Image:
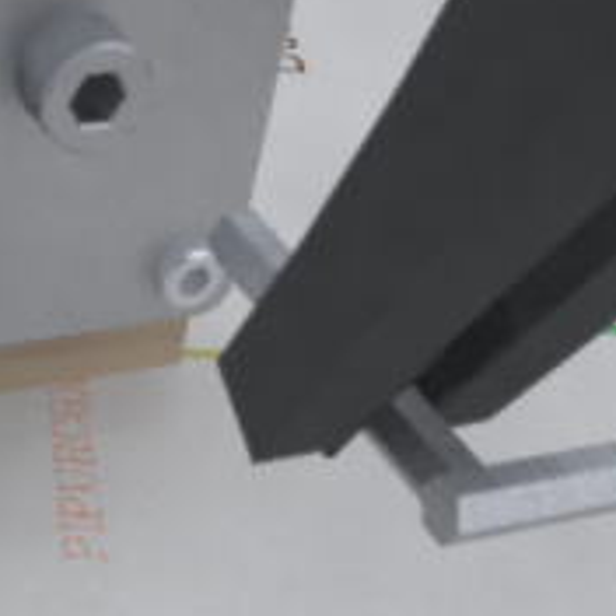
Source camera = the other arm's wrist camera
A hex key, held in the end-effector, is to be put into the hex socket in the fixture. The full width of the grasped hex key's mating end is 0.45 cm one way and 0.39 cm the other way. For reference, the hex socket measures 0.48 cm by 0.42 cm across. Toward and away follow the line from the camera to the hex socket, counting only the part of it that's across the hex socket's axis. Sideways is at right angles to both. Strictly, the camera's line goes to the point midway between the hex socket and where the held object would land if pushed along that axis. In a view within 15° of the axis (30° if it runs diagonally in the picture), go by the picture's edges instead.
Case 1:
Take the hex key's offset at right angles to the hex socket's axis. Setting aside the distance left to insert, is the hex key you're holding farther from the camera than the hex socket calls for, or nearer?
Farther

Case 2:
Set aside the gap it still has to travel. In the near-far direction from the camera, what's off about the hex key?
It's too far from the camera.

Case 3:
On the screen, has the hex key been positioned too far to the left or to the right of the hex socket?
It has been positioned too far to the right.

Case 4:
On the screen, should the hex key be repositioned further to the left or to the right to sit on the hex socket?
It should be repositioned further to the left.

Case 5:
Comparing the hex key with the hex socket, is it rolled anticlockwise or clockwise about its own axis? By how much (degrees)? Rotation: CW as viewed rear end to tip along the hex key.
0.0°
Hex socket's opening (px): [99, 100]
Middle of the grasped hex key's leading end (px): [232, 232]
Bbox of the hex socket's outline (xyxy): [71, 74, 126, 126]
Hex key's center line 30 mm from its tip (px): [458, 490]
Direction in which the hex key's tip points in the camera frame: [-0.37, -0.65, 0.67]
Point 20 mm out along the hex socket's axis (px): [219, 239]
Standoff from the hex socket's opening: 18.4 mm
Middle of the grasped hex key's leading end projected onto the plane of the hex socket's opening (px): [121, 106]
